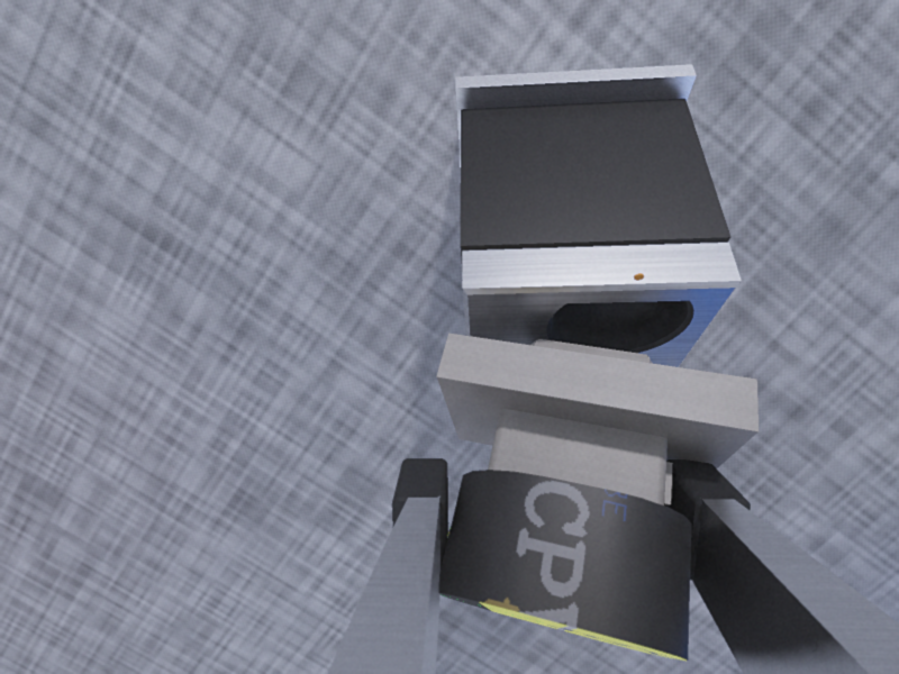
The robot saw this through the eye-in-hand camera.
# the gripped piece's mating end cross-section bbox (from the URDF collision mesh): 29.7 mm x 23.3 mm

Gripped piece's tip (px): [587, 363]
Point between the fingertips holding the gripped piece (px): [553, 494]
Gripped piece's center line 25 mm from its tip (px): [573, 467]
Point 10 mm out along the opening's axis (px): [624, 364]
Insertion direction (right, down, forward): [0.01, -0.87, 0.49]
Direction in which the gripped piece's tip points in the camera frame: [0.24, -0.86, 0.45]
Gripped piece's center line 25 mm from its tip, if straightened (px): [602, 470]
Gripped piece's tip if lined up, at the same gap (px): [621, 349]
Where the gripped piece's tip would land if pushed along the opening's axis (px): [584, 340]
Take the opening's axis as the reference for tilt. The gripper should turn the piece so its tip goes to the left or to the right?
So the tip goes to the left.
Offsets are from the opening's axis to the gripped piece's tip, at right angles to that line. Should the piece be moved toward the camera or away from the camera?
toward the camera
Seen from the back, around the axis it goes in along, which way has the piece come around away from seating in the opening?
Counterclockwise
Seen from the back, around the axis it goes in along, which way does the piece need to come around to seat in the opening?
Clockwise
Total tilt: 13.2 degrees
